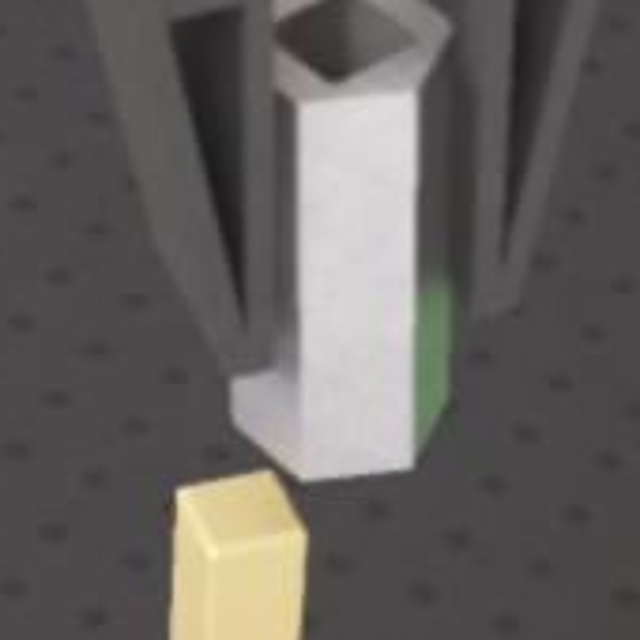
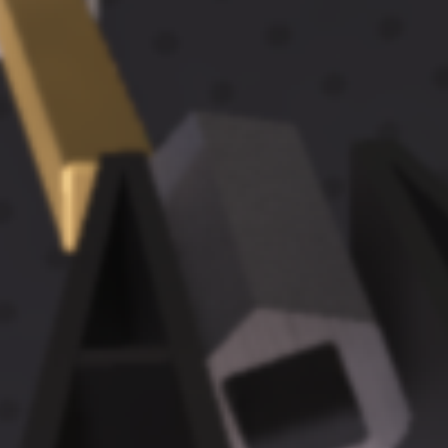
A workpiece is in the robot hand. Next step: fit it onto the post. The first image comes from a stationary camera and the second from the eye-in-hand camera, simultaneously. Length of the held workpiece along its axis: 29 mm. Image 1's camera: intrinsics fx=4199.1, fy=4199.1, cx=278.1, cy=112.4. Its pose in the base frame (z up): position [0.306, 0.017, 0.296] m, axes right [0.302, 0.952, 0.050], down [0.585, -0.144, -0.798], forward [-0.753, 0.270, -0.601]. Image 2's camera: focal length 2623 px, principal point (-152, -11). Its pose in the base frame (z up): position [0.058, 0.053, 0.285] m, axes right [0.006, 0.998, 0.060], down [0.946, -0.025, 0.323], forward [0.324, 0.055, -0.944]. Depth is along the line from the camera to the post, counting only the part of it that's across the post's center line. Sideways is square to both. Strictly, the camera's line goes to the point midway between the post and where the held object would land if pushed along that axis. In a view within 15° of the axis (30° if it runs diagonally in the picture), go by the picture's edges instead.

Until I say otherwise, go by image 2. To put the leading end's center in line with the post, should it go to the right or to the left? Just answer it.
Left
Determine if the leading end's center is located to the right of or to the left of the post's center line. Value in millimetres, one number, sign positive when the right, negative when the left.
+7
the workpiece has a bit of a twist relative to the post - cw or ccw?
ccw
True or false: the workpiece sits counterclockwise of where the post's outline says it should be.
True.
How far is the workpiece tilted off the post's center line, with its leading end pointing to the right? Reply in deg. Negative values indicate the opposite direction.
+4
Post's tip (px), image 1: (242, 508)
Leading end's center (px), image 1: (340, 414)
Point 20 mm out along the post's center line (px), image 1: (258, 250)
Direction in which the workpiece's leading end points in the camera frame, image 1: [0.01, 0.78, 0.62]
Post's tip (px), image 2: (112, 208)
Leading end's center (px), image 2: (226, 196)
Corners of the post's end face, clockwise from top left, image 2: (70, 173), (152, 167), (153, 242), (72, 248)
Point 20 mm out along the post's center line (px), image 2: (164, 343)
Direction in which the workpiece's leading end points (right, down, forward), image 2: [0.00, -0.33, 0.94]
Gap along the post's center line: 4 mm
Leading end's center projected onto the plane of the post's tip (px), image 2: (214, 172)
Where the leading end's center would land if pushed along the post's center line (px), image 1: (336, 464)
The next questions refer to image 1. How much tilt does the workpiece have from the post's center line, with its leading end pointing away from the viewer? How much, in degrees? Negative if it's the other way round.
+2
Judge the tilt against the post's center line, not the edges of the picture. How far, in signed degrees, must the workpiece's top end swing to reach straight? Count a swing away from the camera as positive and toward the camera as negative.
+2°
